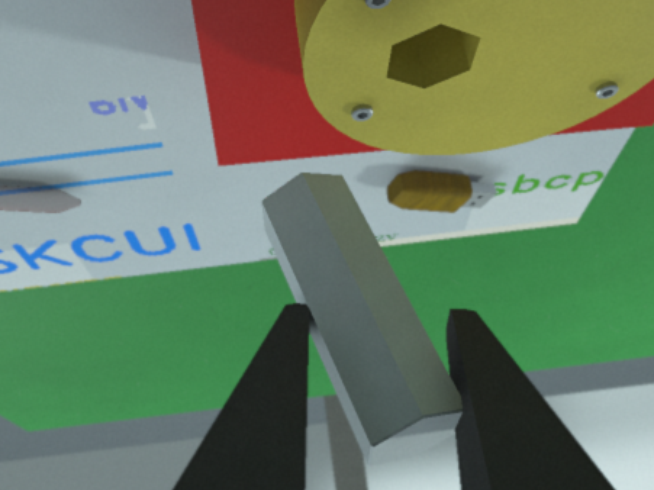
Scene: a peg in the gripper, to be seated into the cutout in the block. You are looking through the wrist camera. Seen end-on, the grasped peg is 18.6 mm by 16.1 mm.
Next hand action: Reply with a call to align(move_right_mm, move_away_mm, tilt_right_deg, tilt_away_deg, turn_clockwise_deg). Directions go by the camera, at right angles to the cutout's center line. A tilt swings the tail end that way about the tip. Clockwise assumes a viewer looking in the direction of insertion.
align(29.3, -3.9, -16, 6, 0)
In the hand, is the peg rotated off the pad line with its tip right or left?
left
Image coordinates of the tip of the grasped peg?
[302, 201]
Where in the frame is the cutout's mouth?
[432, 58]
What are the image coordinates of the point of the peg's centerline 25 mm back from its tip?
[354, 308]
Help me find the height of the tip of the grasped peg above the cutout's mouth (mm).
23.8 mm
